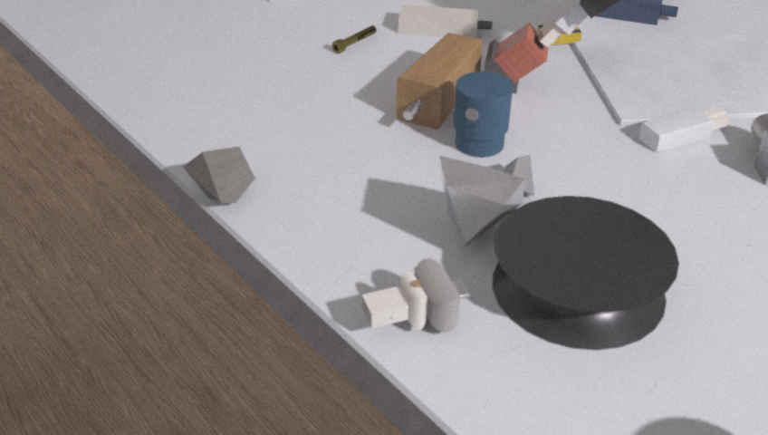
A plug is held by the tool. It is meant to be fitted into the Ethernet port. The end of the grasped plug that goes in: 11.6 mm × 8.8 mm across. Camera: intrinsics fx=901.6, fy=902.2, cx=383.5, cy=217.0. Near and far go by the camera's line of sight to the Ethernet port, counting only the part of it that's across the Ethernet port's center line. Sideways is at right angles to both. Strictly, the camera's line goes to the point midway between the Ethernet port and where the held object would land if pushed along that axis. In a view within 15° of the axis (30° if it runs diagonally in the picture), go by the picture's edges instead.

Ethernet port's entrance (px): (537, 41)
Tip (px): (541, 40)
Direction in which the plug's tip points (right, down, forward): [-0.64, 0.62, 0.46]
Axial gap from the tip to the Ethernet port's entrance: 2.0 mm
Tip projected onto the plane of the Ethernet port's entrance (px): (539, 41)
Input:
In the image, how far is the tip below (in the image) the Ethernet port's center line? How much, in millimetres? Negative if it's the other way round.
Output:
0.7
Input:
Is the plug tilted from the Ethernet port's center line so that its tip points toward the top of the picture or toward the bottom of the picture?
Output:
Down
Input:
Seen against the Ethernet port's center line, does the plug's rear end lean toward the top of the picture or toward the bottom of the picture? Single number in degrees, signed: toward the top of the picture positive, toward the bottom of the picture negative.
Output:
10.1
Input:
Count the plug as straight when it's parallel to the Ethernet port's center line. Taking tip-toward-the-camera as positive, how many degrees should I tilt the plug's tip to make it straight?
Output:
-5.2 degrees
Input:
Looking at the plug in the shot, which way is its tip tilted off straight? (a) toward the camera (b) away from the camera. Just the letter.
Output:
a
